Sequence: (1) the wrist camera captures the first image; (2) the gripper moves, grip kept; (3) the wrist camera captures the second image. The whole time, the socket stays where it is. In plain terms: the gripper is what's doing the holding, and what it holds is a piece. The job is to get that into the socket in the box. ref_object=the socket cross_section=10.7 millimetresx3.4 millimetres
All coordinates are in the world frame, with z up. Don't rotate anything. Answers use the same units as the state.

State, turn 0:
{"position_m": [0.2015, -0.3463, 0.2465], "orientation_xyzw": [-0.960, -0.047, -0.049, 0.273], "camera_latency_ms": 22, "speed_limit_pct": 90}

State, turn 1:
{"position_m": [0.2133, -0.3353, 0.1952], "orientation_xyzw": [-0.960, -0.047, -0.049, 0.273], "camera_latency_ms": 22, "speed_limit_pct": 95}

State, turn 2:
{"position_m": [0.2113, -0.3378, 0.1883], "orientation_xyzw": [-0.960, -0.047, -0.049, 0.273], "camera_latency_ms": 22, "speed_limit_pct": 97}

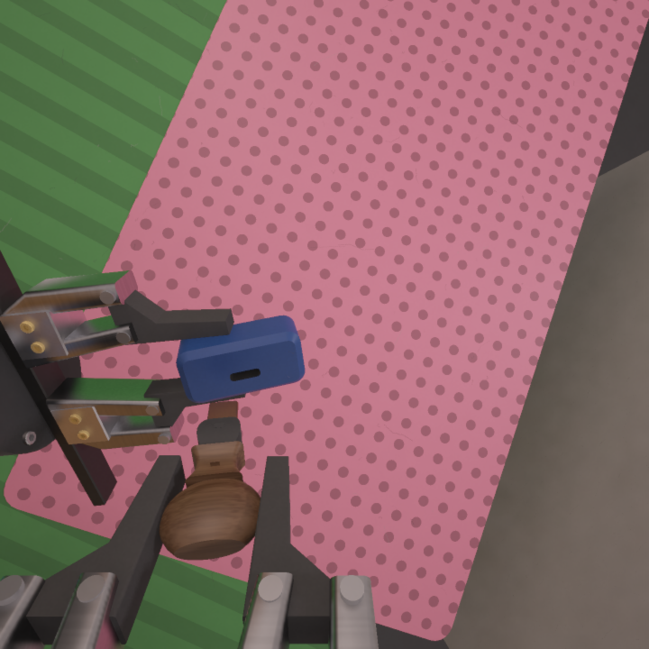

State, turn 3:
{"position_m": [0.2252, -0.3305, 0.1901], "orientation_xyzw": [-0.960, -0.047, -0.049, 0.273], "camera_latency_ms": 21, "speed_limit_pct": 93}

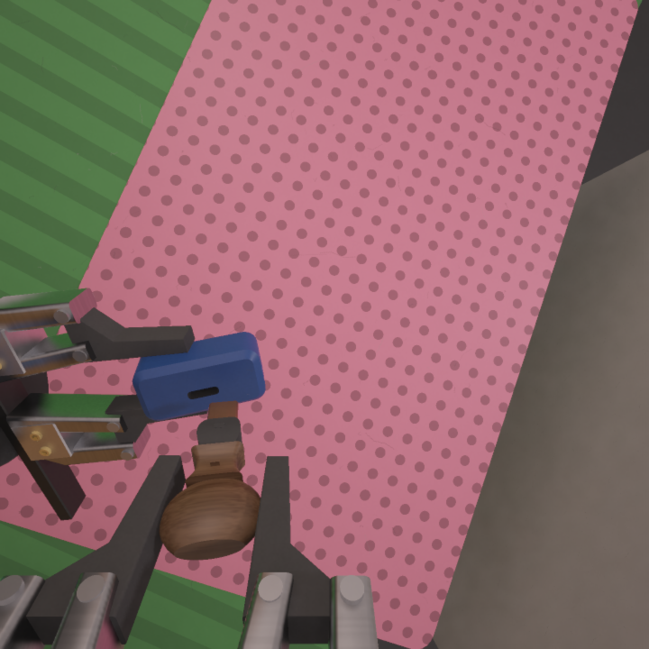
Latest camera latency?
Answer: 21 ms
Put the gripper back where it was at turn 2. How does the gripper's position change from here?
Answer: [-0.0139, -0.0073, -0.0018]
